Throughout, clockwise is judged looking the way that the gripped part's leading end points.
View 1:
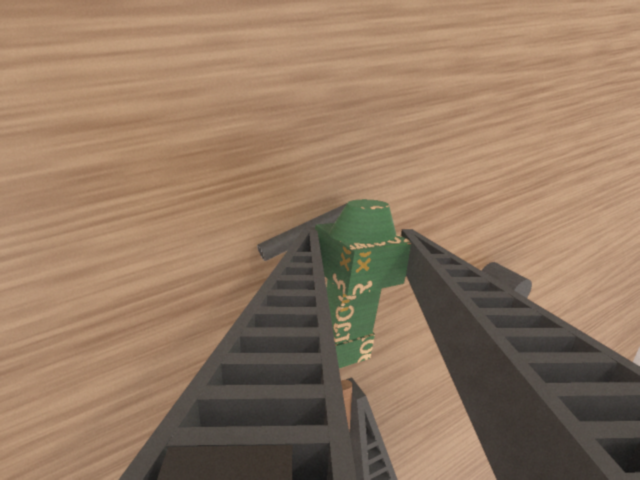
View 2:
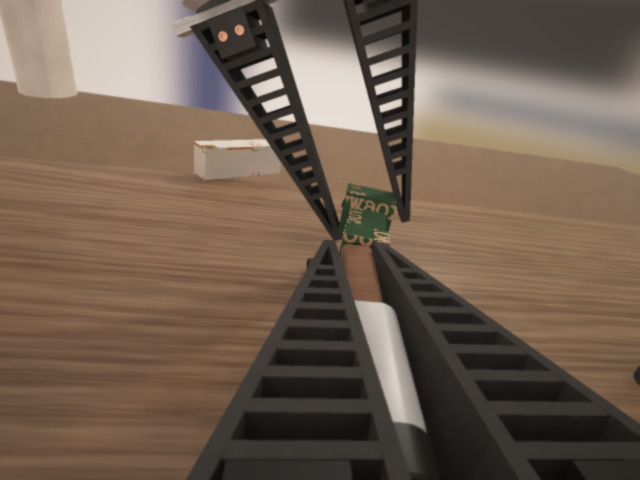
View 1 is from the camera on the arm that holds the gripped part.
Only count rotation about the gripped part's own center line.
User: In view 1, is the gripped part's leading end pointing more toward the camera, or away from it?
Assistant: away

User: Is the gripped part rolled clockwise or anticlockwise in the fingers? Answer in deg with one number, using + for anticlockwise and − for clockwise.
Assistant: 28
